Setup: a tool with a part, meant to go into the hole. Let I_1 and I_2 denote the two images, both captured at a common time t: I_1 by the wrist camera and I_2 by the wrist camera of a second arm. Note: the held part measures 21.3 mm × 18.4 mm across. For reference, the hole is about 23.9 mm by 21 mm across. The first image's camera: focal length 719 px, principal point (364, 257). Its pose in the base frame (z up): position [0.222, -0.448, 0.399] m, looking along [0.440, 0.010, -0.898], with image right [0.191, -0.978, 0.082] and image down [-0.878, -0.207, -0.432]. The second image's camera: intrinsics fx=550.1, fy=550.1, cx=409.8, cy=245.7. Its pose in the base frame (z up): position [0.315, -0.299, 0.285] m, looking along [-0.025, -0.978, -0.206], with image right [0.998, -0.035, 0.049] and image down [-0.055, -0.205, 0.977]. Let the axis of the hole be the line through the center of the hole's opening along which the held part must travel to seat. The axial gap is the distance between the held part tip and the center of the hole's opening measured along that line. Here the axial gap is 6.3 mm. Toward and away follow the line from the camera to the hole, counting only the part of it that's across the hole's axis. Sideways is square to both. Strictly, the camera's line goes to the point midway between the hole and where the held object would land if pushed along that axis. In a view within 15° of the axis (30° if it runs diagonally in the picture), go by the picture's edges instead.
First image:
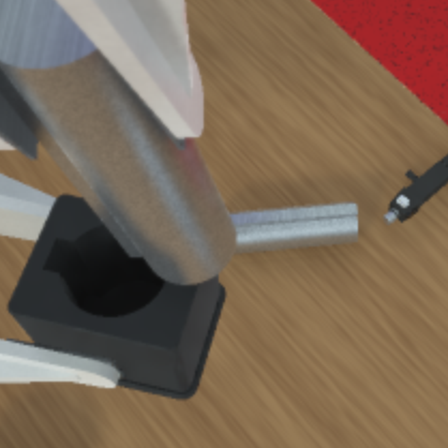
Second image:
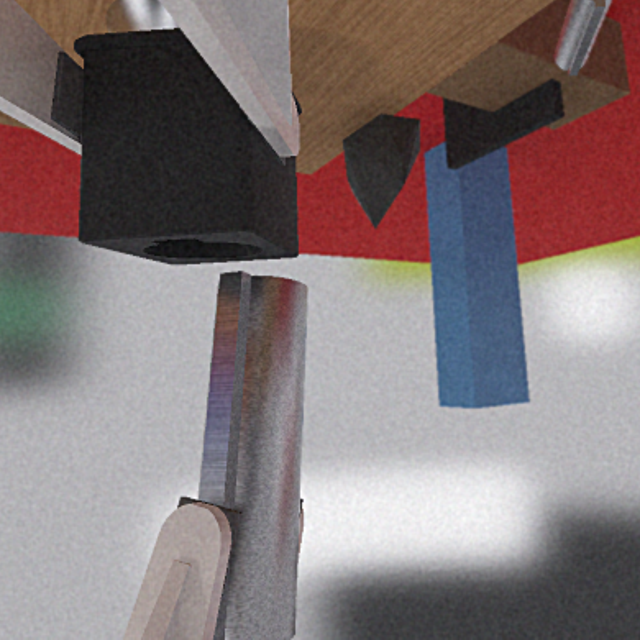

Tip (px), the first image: (191, 242)
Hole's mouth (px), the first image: (114, 268)
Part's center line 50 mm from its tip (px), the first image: (92, 76)
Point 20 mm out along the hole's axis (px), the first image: (96, 222)
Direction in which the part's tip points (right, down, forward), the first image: [0.06, 0.44, 0.90]
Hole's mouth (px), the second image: (204, 251)
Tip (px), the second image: (263, 288)
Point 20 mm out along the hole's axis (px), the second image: (205, 360)
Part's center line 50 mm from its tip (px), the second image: (246, 557)
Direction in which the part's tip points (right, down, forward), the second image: [-0.03, -0.94, 0.34]
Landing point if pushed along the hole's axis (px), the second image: (263, 258)
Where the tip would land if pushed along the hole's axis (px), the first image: (193, 256)
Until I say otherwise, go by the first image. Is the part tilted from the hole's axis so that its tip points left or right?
Right
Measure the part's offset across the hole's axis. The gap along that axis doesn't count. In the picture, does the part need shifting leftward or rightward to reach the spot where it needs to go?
It needs shifting leftward.
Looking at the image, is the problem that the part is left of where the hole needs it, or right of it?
It's right of it.
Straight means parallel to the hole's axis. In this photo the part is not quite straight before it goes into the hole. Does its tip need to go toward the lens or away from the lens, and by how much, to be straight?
Away from the lens, 5°
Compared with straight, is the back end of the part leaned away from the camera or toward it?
Away from the camera
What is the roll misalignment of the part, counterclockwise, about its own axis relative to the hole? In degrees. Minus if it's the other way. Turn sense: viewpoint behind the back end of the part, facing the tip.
+13
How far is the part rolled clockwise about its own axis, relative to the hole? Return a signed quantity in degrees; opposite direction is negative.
-13
